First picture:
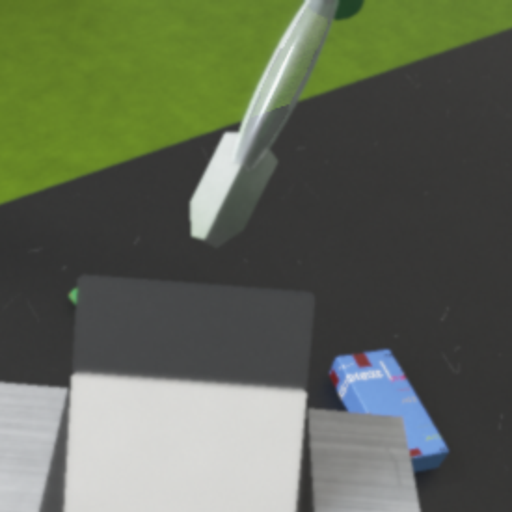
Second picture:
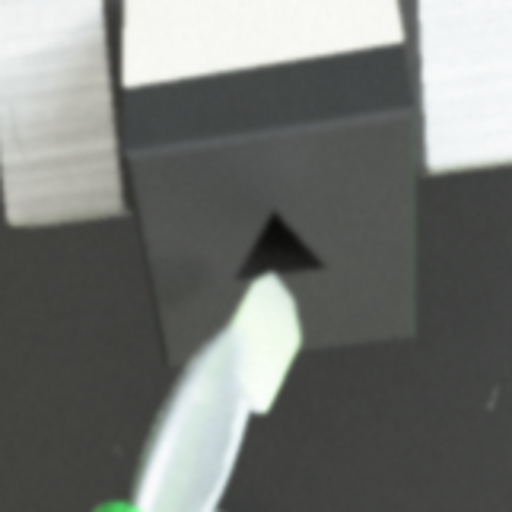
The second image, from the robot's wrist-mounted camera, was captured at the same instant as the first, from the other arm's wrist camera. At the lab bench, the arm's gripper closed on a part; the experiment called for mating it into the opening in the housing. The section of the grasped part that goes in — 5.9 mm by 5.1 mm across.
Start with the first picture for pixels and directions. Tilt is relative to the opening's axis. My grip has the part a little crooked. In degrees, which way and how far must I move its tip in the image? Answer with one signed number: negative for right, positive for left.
-23°

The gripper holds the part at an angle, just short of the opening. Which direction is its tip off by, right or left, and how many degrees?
Left, 23 degrees

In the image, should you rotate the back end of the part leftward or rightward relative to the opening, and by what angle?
Leftward, 23°

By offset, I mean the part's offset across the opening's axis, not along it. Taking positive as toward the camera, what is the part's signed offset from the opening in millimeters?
+0.8 mm
